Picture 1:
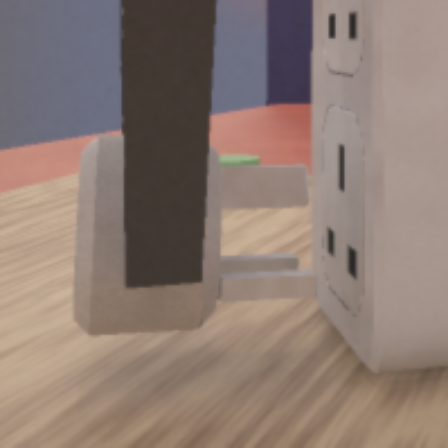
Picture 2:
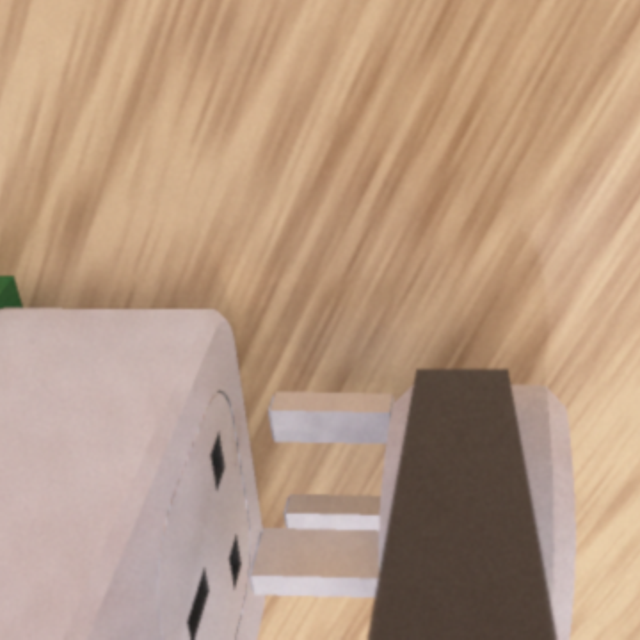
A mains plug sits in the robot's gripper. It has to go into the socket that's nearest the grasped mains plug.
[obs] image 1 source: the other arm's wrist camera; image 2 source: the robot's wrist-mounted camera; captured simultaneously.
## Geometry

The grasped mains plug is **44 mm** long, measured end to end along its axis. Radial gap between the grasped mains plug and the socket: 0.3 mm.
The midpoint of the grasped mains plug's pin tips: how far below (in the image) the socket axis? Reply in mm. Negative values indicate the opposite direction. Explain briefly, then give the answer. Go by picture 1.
Tip at [306, 224], socket at [341, 204]
Gap along the axis ≈ 8.4 mm
Pushed straight in, it lands at [347, 221]
Its miss has a component of 17.7 px toward the bottom of the picture
Scale that way ≈ 5.07 px/mm
Offset = 17.7 / 5.07 = 3.5 mm
Answer: 3.5
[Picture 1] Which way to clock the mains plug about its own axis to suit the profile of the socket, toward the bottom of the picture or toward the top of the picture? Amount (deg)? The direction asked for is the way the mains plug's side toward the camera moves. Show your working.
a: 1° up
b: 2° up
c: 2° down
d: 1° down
Across its tip, its midline runs from [305, 284] to [307, 165]
Matched to the socket, that would run from [305, 283] to [307, 165]
So it's rolled about 2° toward the top of the picture
Answer: c
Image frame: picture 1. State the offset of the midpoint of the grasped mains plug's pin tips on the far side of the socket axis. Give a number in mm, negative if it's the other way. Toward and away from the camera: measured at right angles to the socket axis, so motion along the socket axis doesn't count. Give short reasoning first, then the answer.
Picture 1: tip at [306, 224], socket at [341, 204]
Picture 2: tip at [267, 517], socket at [211, 562]
Let g be the gap along the axis, d the offset away from picture 1's camera, and s the offset downward in picture 1
s ≈ 3.5 mm
In picture 1 it looks 7.0 mm out along the axis: 0.98 g + 0.2 d = 7.0
In picture 2 it looks -6.2 mm across the axis (down is positive): 0.52 d - 0.86 s = -6.2
Solving: g = 8.4 mm, d = -6.1 mm
Answer: -6.1
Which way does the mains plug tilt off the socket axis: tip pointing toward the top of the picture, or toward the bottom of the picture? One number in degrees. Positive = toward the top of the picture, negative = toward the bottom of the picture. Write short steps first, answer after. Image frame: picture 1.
Tip at [306, 224]
30 mm back along its center line: [152, 229]
If it were straight, that would be at [152, 232]
The difference has a component of 3.1 px toward the top of the picture
At about 5.42 px/mm, that's 3.1 / 5.42 = 0.6 mm
Its back end leans asin(0.6 / 30) = 1° that way, so its tip points toward the bottom of the picture
Answer: -1
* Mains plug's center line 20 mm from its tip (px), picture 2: [402, 520]
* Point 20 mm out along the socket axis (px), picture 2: [346, 563]
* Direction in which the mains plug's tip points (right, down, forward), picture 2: [-1.00, -0.01, 0.03]
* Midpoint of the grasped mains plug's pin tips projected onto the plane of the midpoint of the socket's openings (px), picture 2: [210, 517]
